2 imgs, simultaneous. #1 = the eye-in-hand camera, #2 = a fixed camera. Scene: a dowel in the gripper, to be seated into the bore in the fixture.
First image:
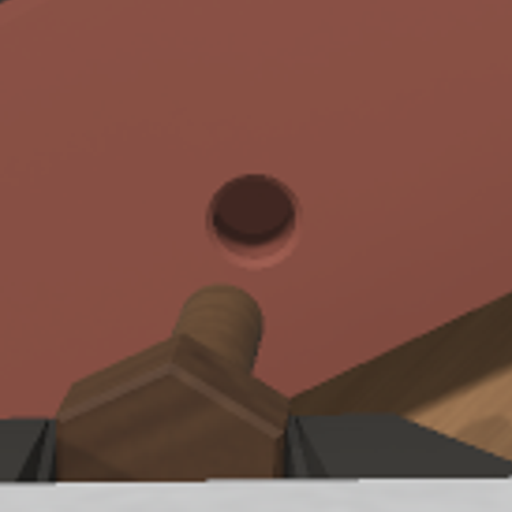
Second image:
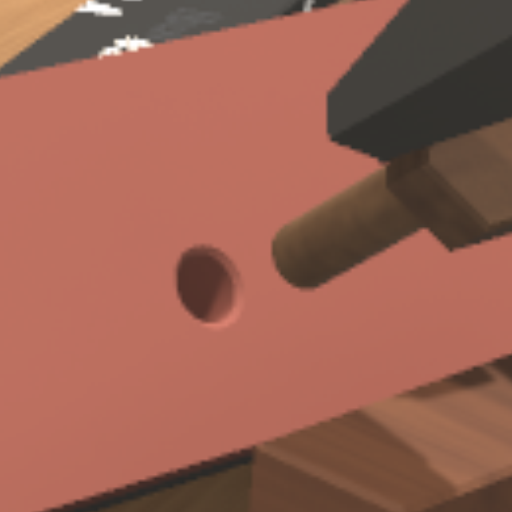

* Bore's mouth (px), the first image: (254, 221)
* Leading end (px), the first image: (221, 324)
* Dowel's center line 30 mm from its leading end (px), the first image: (171, 472)
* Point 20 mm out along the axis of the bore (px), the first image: (257, 292)
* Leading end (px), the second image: (301, 256)
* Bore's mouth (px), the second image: (209, 286)
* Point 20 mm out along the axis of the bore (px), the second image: (332, 231)
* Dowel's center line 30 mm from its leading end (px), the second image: (479, 153)
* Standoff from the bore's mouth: 19 mm
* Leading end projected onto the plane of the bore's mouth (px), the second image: (185, 307)
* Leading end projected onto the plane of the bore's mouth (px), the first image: (222, 254)

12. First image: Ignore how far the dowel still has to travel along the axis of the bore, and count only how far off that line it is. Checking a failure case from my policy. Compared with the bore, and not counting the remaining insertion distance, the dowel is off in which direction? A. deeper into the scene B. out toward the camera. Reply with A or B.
A

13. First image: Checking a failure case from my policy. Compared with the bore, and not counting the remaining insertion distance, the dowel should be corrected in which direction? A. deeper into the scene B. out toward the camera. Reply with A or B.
B

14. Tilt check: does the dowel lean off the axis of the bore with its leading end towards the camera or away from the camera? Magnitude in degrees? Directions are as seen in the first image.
Away, 0.6°

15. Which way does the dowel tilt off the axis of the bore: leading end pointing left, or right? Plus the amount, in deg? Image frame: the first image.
Right, 5.9°

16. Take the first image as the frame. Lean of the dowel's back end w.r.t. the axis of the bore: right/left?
Left

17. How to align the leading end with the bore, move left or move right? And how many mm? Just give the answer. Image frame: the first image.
Right, 3 mm
